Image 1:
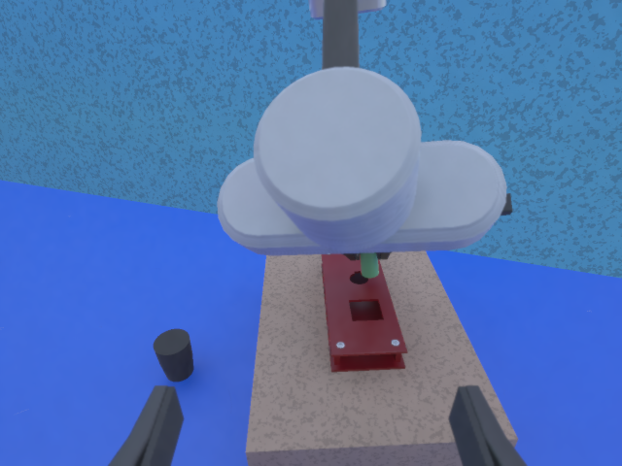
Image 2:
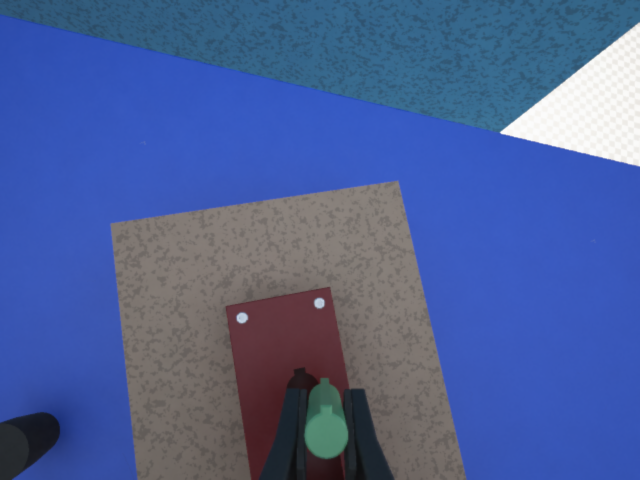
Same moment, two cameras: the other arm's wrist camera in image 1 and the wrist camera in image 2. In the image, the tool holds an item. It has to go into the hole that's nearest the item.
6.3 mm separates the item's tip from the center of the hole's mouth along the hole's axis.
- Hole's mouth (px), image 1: (358, 278)
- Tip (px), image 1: (370, 273)
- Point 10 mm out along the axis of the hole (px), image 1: (359, 266)
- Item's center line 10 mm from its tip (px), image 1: (369, 260)
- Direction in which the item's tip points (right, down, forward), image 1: [0.14, 0.85, 0.51]
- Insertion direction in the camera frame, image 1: [0.03, 0.85, 0.52]
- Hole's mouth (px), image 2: (303, 390)
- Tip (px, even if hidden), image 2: (324, 399)
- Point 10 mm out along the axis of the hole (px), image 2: (305, 396)
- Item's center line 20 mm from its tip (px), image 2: (325, 414)
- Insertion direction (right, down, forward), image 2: [-0.12, 0.18, 0.98]
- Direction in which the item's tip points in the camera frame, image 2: [0.00, 0.17, 0.99]
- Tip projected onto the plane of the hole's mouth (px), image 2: (322, 395)
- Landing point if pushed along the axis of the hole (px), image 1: (369, 281)
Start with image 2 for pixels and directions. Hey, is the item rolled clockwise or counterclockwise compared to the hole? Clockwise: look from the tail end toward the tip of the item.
Clockwise
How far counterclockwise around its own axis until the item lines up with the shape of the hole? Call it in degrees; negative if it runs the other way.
11
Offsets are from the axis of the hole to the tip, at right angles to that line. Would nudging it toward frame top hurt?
No
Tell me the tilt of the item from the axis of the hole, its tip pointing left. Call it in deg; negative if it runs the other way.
-7
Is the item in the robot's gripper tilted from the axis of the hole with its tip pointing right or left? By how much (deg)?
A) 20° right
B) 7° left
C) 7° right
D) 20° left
C
